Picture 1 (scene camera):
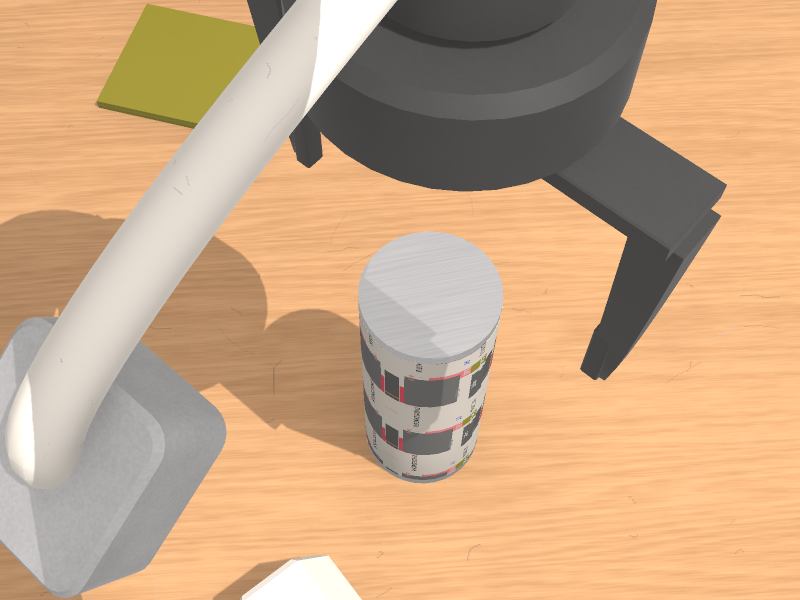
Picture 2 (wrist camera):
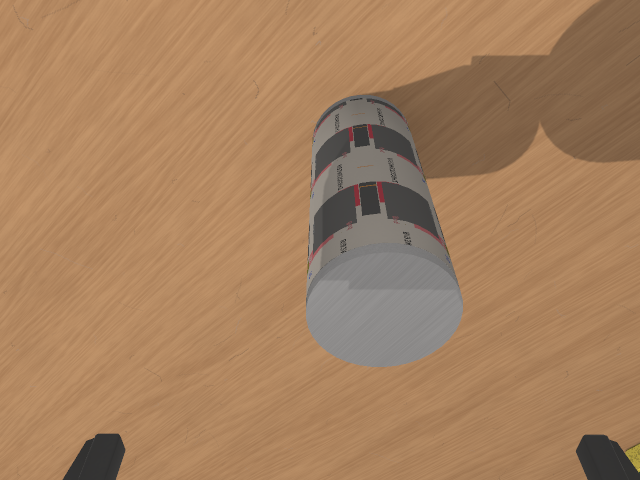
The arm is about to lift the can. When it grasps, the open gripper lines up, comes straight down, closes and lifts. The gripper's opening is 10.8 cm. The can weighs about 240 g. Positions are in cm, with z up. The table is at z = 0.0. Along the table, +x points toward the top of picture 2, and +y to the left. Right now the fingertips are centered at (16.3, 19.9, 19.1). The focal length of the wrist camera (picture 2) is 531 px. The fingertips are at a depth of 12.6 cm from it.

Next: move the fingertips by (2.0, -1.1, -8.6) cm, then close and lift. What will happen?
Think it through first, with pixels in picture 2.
Open fingertips: (219, 186) and (531, 186)
Their height above the table: 10.5 cm
Way in: clear.
Between the pads: nothing. They close 0.5 cm to the side of it.
Answer: The fingers miss it, and close on air.
